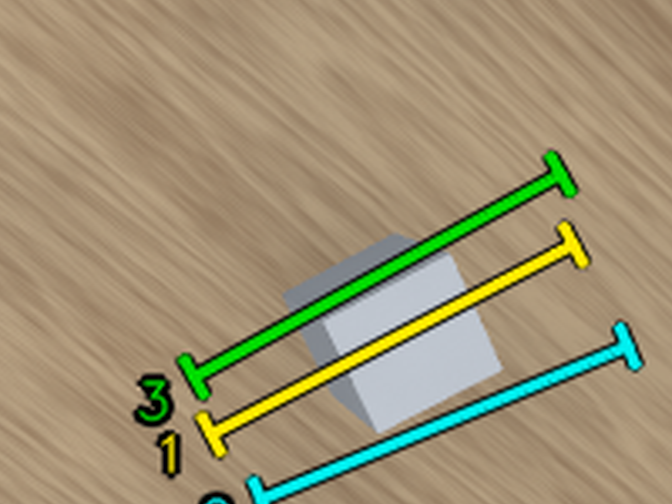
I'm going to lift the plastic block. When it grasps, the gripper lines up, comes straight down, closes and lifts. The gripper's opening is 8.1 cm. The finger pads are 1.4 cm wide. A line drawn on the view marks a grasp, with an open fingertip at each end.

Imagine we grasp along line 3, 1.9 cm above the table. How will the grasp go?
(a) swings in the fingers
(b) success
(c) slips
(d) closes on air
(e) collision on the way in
b
